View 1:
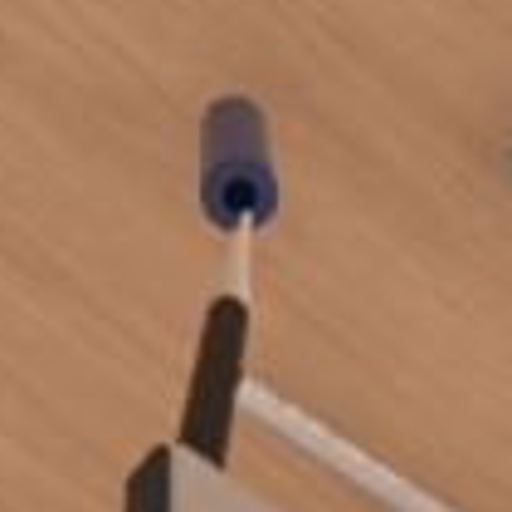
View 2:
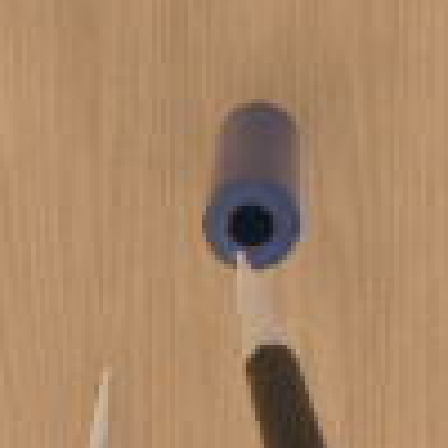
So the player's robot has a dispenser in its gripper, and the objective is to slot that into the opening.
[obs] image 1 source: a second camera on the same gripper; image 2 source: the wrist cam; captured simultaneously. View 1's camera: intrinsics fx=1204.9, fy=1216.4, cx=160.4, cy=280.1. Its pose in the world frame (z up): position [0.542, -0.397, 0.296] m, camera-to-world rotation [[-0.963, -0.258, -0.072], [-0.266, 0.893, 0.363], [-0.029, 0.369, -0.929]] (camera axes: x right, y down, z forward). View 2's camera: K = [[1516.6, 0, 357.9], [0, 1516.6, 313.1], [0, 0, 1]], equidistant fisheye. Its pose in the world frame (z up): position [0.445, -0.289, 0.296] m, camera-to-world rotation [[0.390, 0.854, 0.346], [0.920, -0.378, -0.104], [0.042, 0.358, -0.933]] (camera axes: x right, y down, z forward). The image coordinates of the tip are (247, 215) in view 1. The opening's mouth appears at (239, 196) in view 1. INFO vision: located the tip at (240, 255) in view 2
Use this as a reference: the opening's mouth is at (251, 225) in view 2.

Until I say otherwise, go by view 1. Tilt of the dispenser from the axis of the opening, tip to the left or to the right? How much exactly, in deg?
7° right

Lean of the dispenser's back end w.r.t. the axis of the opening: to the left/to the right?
Left

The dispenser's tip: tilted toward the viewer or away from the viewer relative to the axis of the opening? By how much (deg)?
4° toward
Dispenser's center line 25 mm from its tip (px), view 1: (236, 270)
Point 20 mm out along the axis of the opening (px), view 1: (243, 228)
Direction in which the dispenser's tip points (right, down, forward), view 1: [0.14, -0.44, 0.89]
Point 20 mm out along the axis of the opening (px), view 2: (248, 265)
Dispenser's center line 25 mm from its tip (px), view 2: (257, 318)
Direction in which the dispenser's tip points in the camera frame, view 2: [-0.17, -0.39, 0.90]
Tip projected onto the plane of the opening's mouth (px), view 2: (243, 225)
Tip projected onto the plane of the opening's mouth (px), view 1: (244, 191)
